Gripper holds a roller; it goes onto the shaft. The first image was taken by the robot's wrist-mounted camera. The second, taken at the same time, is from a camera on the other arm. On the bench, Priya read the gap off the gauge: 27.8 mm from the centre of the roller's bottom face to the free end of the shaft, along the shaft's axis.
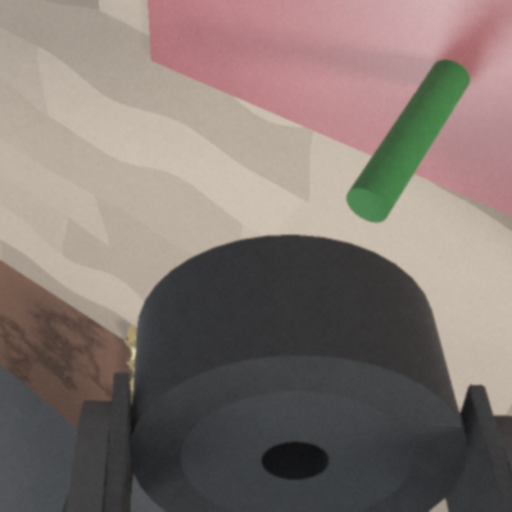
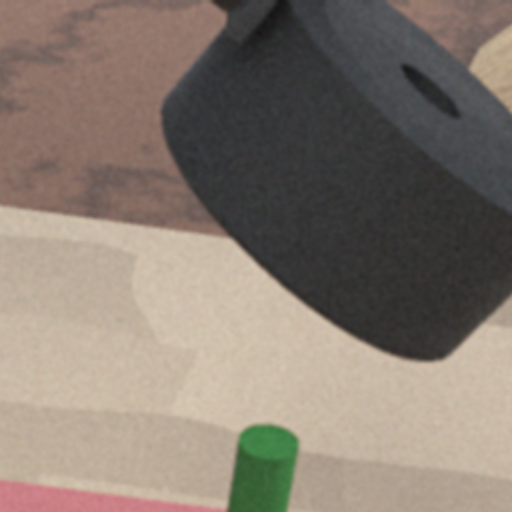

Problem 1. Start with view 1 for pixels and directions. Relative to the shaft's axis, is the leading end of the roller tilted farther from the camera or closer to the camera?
farther
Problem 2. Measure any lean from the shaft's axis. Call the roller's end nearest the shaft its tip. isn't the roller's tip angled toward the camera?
no
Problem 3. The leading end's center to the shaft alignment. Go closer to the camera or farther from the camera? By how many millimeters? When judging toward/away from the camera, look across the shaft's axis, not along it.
farther, 1 mm
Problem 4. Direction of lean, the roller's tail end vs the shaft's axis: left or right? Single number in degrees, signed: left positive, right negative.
-30
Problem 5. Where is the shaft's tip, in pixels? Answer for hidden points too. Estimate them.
x=366, y=205
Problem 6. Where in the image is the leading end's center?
x=282, y=333
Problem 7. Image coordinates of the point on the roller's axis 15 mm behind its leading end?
x=292, y=430
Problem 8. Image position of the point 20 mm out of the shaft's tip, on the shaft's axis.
x=308, y=296
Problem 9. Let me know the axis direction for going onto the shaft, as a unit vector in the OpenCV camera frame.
[0.58, -0.56, 0.59]
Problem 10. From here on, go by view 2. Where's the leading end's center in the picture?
x=305, y=228
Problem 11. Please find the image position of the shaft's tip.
x=269, y=441
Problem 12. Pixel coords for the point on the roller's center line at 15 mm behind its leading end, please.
x=403, y=122
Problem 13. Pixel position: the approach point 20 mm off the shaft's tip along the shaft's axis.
x=294, y=293
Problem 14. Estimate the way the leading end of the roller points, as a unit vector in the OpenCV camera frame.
[-0.56, 0.62, 0.55]
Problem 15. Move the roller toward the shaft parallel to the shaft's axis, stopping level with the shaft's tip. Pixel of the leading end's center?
x=269, y=438
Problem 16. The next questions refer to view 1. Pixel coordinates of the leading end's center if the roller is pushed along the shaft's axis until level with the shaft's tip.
x=367, y=203
